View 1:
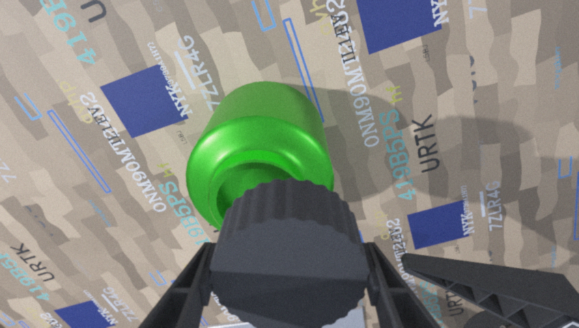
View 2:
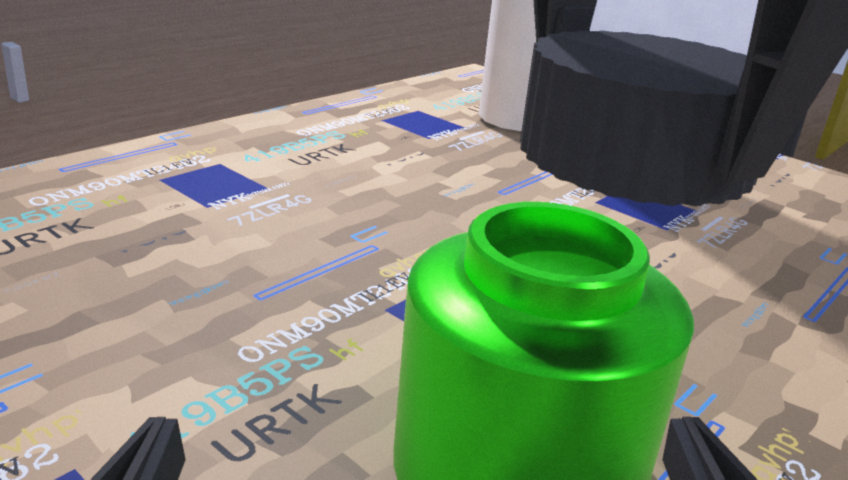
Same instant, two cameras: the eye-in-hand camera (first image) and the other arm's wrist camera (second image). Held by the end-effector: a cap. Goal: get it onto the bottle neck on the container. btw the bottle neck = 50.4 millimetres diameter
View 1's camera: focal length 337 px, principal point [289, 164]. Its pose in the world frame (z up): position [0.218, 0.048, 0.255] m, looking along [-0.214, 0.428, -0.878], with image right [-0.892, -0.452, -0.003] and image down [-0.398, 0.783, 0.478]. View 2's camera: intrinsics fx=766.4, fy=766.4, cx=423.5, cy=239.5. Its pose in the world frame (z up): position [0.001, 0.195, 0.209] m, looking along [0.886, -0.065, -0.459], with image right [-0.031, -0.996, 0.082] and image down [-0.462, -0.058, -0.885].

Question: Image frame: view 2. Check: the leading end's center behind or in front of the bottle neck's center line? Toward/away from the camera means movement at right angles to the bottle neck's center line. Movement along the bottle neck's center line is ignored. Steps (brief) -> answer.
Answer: View 2: leading end at [634, 157], bottle neck at [558, 238]
View 1: leading end at [289, 235], bottle neck at [257, 204]
Let g be the gap along the axis, d the offset away from view 2's camera, and s the offset to the right in view 2
s ≈ 15.0 mm
In view 2 it looks 22.9 mm out along the axis: 0.9 g + 0.44 d - 0.02 s = 22.9
In view 1 it looks 15.3 mm across the axis (right is positive): -0.82 d + 0.57 s = 15.3
Solving: g = 29.8 mm, d = -8.2 mm
Final answer: In front
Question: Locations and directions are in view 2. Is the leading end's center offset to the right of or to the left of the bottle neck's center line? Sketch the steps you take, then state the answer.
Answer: Leading end at [634, 157], bottle neck at [558, 238]
Gap along the axis ≈ 29.6 mm
Pushed straight on, it lands at [611, 262]
Its miss has a component of 56.6 px to the right
Scale that way ≈ 3.78 px/mm
Offset = 56.6 / 3.78 = 15.0 mm
Final answer: Right
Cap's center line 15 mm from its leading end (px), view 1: [289, 262]
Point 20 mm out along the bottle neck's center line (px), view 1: [253, 230]
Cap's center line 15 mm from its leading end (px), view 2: [647, 98]
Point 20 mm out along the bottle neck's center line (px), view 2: [570, 171]
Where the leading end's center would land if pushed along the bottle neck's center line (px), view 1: [289, 196]
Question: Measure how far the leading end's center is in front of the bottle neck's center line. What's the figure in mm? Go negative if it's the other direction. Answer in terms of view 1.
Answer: 6.4
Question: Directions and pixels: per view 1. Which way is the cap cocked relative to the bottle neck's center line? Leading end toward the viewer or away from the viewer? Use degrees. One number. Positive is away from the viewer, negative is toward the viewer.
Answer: 0
